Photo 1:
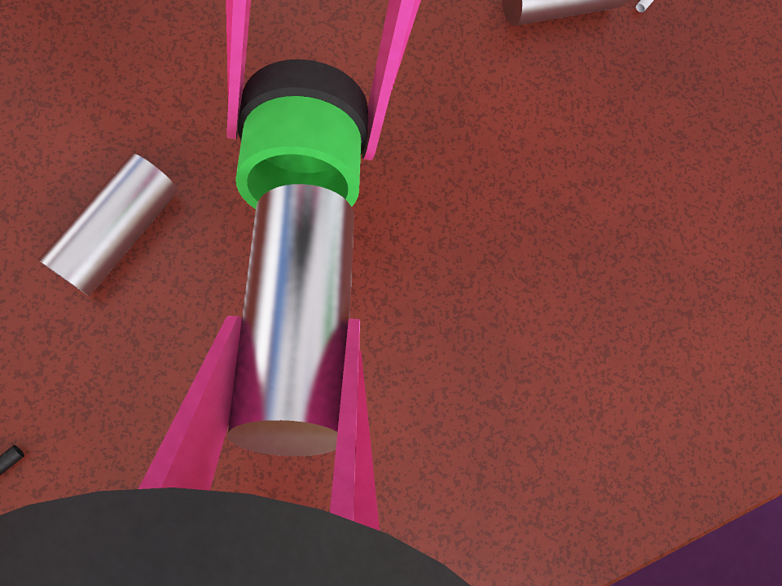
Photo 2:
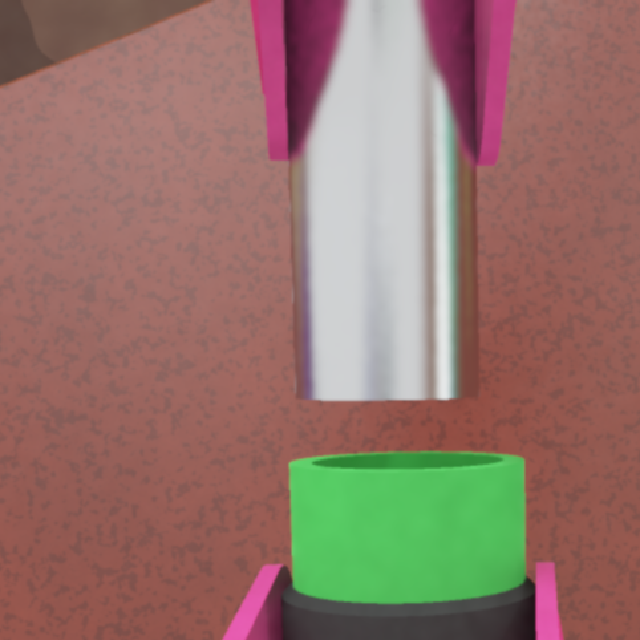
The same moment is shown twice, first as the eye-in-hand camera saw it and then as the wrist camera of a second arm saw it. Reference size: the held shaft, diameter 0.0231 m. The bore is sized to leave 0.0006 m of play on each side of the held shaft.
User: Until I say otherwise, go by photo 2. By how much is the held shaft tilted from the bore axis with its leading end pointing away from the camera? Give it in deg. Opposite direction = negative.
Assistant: 0
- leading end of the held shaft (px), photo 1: (305, 214)
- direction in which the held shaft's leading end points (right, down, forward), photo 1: [0.01, -0.87, 0.49]
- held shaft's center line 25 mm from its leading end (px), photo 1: (297, 307)
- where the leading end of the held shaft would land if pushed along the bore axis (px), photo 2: (389, 461)
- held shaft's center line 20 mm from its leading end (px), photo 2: (385, 236)
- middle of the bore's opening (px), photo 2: (408, 460)
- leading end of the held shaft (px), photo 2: (388, 397)
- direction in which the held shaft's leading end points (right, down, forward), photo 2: [0.01, 1.00, 0.10]
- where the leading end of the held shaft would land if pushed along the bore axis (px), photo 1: (307, 187)
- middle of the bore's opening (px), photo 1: (297, 187)
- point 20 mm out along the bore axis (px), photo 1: (291, 257)
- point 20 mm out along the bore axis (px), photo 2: (405, 302)
